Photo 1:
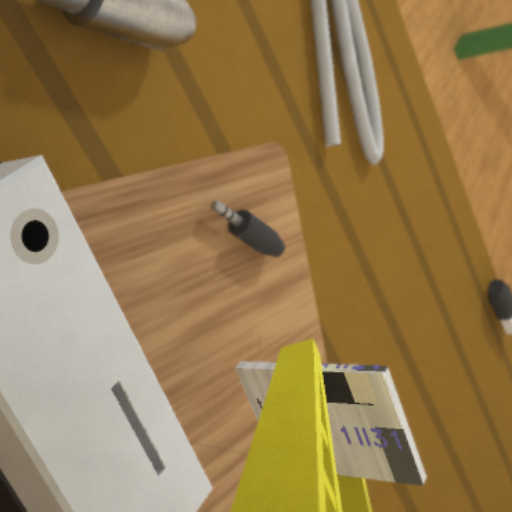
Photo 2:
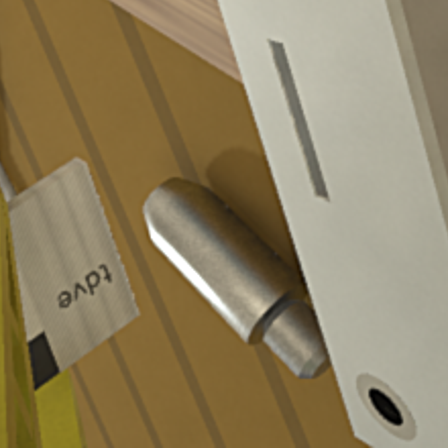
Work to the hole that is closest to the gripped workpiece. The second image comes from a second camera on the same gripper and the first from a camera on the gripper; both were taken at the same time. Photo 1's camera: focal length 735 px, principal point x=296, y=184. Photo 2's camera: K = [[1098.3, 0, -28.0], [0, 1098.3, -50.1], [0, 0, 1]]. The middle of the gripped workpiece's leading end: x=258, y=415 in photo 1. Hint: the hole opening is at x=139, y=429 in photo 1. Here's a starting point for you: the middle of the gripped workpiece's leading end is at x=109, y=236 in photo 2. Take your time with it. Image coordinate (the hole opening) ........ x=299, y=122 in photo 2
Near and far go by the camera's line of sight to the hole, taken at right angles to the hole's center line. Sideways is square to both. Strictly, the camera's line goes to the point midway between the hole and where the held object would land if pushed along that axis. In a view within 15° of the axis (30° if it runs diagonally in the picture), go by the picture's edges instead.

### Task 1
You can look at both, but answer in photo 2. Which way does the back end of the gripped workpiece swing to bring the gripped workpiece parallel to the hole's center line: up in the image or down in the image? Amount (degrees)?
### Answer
0.4 degrees up
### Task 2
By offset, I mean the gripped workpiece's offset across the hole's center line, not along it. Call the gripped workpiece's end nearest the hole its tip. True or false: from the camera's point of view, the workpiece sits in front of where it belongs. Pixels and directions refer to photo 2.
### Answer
False
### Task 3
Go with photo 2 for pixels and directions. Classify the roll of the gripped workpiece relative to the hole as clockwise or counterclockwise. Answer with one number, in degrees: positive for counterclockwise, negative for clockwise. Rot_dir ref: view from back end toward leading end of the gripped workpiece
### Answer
-2.4
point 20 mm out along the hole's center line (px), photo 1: x=210, y=438
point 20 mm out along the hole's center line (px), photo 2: x=187, y=198
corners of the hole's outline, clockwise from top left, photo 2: x=268, y=40, x=281, y=44, x=329, y=200, x=315, y=195
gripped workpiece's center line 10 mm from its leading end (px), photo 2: x=48, y=279
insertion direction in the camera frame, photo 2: [0.82, -0.43, 0.38]
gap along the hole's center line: 3.0 cm
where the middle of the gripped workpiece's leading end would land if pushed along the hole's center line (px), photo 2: x=274, y=124
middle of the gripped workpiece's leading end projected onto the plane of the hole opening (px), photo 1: x=151, y=405
